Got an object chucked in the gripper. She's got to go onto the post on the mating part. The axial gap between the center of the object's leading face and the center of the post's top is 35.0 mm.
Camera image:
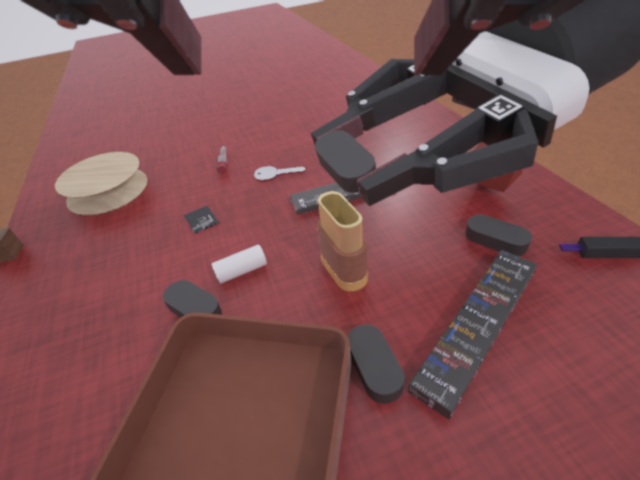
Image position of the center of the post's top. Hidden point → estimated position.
(339, 208)
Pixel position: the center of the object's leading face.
(347, 168)
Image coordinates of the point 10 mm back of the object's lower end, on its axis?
(344, 155)
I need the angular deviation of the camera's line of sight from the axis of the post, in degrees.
52 deg
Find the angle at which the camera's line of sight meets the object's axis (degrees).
50 deg
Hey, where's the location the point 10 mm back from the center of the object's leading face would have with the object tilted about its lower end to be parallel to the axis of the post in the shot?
(346, 153)
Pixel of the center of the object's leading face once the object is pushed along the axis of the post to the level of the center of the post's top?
(349, 213)
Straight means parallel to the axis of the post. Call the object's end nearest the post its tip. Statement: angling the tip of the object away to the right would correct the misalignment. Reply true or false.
false
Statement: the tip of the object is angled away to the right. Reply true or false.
true
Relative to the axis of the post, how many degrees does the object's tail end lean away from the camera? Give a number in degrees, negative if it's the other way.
-8
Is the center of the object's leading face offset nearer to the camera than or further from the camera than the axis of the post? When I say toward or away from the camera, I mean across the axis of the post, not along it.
Nearer
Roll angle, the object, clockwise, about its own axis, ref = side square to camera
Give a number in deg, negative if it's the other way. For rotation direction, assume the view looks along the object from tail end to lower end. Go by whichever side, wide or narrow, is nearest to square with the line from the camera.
-21
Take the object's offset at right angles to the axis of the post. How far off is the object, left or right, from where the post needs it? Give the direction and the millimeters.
6.7 mm right
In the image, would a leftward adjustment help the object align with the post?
Yes
